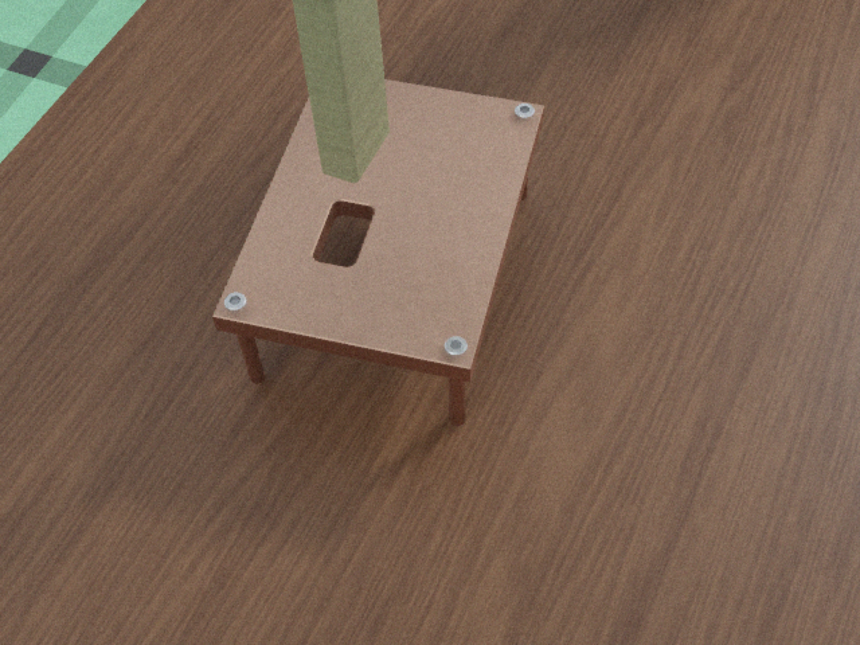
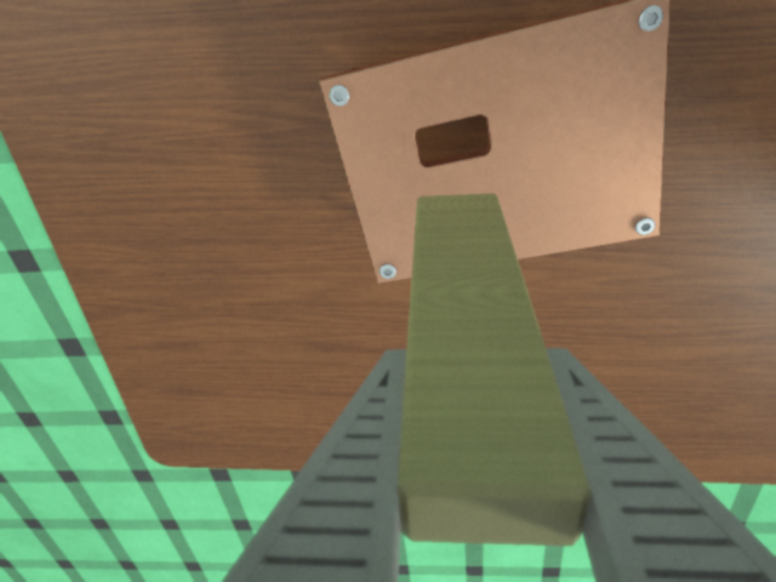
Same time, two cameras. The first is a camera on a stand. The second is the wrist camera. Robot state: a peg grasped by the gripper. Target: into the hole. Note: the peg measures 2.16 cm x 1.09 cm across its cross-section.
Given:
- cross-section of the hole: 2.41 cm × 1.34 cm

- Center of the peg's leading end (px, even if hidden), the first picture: (356, 153)
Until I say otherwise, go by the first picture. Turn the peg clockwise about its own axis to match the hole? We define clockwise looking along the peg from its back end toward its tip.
No
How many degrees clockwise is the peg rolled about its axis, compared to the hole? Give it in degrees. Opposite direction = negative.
10
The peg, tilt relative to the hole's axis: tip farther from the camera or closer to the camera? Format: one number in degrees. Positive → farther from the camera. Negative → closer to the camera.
0
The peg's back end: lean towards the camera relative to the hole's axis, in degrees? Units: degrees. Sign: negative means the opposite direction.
0
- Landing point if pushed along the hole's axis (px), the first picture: (367, 241)
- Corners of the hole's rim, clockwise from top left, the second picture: (413, 130), (486, 113), (492, 154), (421, 169)
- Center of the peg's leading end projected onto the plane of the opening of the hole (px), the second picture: (451, 166)
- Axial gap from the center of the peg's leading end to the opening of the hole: 39 mm
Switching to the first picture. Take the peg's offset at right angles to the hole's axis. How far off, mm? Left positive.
-7 mm
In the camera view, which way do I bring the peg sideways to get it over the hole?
To the left
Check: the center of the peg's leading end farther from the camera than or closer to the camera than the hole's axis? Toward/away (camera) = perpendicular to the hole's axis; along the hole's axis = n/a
Closer
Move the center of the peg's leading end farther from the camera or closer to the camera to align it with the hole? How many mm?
5 mm farther
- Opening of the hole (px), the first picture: (343, 232)
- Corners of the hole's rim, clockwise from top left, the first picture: (334, 198), (376, 206), (353, 267), (310, 259)
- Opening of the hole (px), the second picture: (452, 142)
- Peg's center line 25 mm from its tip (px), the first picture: (347, 86)
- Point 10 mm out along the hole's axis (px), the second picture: (454, 151)
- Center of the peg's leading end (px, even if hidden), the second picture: (456, 212)
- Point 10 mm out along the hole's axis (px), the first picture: (340, 211)
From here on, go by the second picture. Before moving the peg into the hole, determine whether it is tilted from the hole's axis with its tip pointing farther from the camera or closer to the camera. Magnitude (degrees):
1° farther
